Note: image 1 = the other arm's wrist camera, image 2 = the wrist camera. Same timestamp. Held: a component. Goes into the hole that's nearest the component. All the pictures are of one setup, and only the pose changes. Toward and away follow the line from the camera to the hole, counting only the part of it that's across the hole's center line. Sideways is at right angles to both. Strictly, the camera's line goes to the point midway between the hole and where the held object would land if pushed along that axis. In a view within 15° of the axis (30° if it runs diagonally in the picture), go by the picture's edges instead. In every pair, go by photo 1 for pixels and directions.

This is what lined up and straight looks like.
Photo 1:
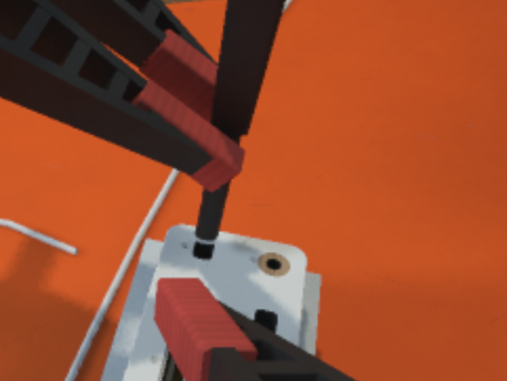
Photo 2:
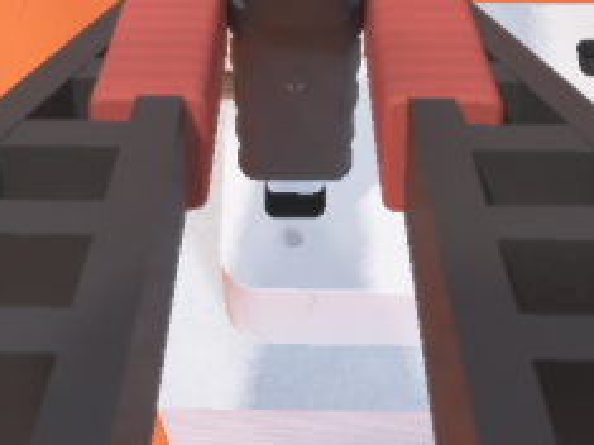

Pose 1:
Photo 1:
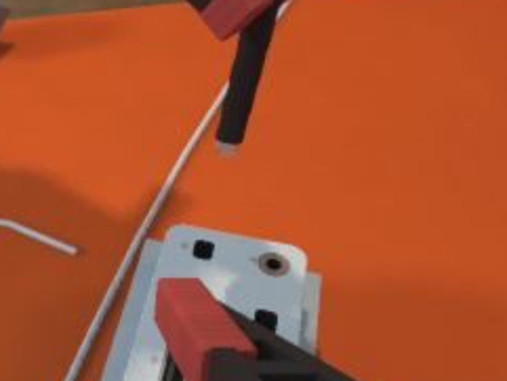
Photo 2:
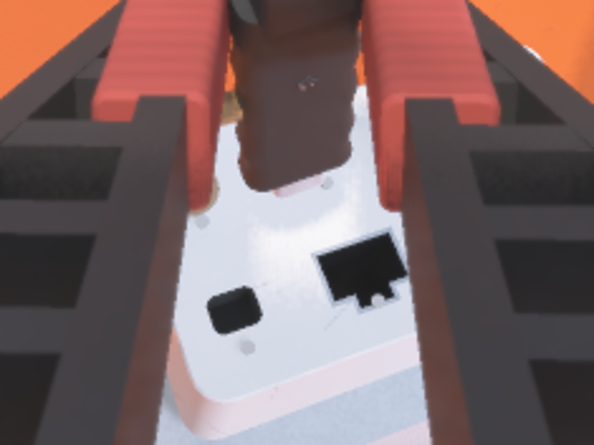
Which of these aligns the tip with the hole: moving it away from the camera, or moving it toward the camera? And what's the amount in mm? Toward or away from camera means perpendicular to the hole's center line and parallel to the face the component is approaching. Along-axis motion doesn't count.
3.3 mm away
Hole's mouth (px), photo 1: (203, 249)

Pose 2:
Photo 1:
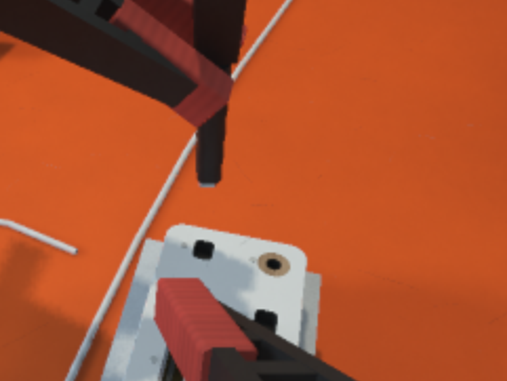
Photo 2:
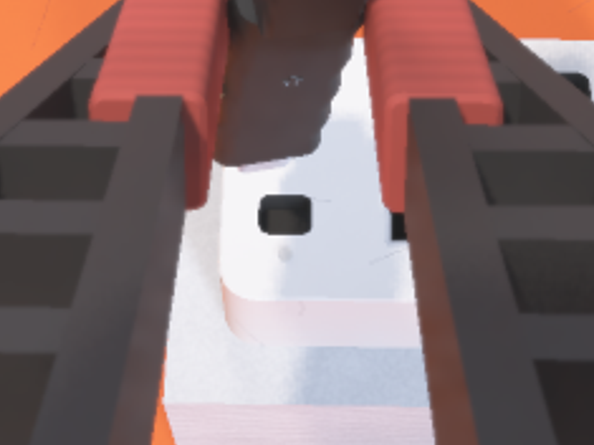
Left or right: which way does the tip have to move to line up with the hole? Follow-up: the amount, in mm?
2.7 mm right
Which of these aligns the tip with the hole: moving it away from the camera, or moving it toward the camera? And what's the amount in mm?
3.0 mm toward
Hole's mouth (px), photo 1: (203, 249)

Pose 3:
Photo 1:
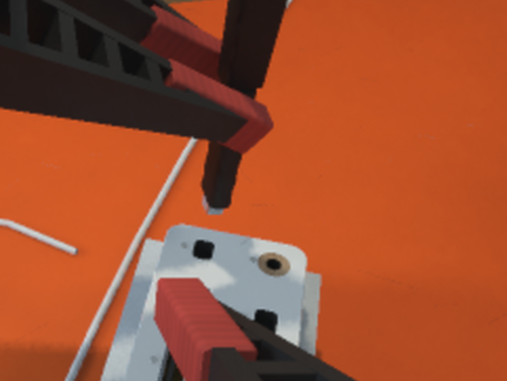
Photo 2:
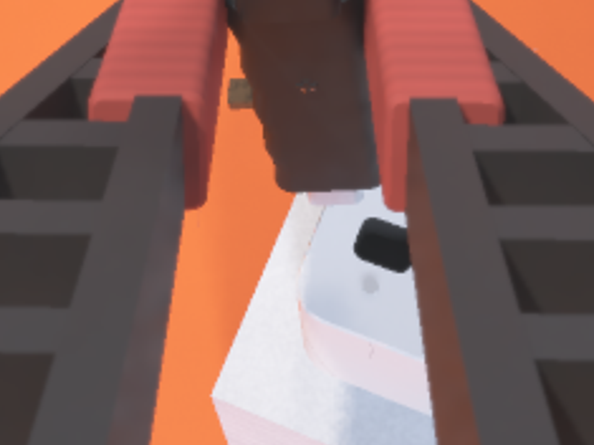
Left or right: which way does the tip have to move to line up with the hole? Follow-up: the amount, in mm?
0.0 mm
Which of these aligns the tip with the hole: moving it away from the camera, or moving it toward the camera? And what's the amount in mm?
6.3 mm toward
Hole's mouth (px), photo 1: (203, 249)

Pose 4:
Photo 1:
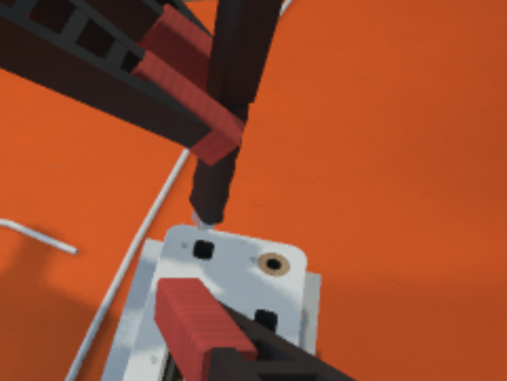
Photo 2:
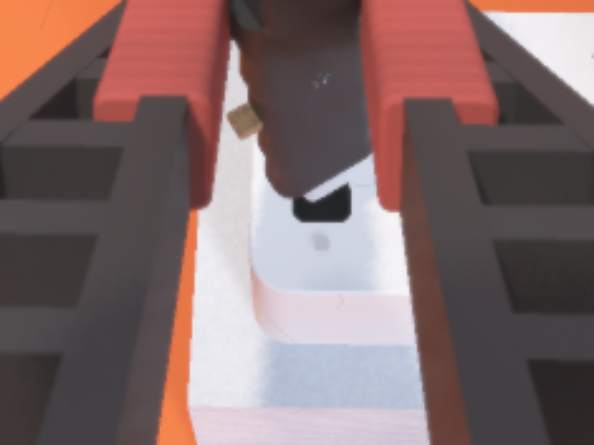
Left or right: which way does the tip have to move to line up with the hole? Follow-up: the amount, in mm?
1.7 mm right
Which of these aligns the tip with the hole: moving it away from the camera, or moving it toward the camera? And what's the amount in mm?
0.1 mm toward
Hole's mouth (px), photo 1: (203, 249)

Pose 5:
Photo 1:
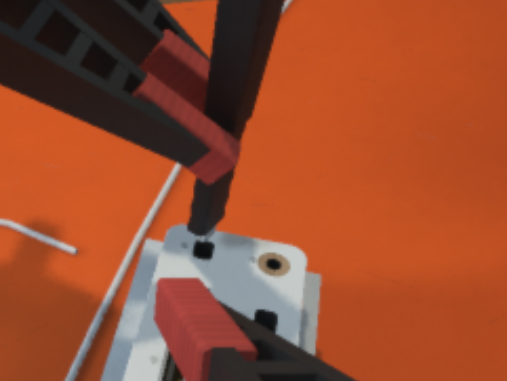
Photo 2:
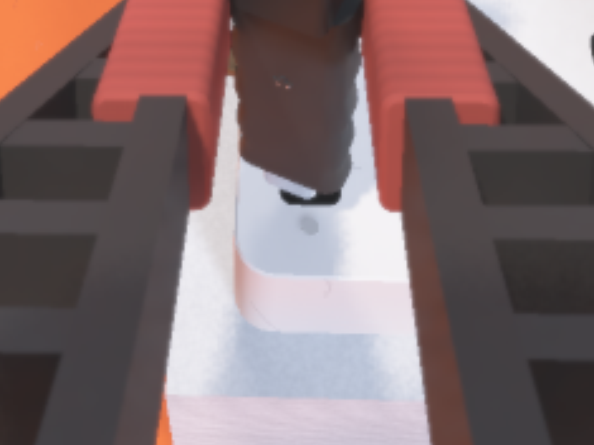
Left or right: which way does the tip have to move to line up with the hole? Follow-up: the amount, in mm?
1.0 mm right
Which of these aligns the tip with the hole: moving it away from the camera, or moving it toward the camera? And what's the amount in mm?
2.1 mm toward
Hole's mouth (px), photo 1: (203, 249)
